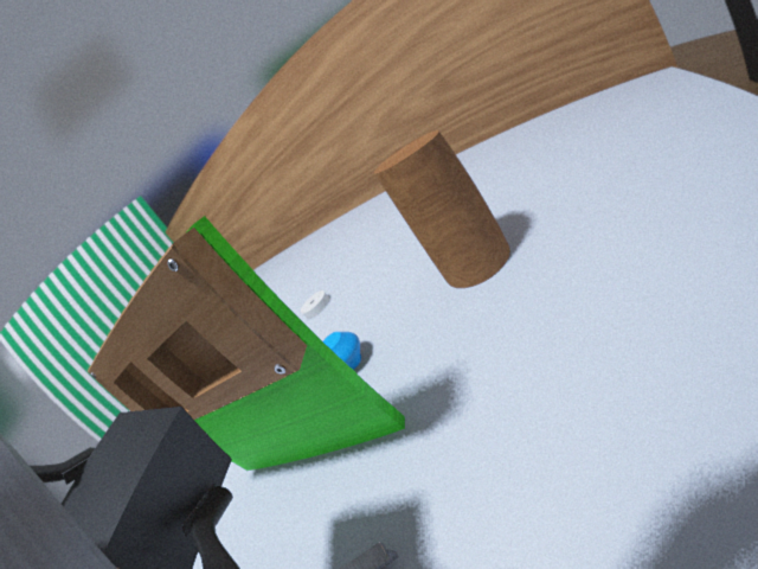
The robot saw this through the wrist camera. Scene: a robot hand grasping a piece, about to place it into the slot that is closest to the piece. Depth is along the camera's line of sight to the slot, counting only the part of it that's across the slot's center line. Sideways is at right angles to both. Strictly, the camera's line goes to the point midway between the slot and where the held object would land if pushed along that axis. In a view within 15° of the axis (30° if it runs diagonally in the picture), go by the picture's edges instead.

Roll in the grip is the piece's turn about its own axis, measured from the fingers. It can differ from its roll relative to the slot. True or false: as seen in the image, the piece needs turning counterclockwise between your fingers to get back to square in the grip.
False
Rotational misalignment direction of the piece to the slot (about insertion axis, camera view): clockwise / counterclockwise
clockwise
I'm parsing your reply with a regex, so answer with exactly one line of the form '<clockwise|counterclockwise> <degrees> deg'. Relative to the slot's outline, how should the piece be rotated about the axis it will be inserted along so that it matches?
counterclockwise 16 deg
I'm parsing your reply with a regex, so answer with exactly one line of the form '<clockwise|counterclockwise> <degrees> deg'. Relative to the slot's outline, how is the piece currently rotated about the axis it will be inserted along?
clockwise 16 deg
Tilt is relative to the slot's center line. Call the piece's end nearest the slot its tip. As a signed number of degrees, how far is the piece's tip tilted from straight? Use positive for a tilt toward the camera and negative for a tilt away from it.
-3°
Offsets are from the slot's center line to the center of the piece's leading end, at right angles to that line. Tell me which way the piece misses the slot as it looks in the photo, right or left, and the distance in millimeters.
Right, 8 millimeters
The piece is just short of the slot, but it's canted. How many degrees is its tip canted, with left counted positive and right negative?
-3°
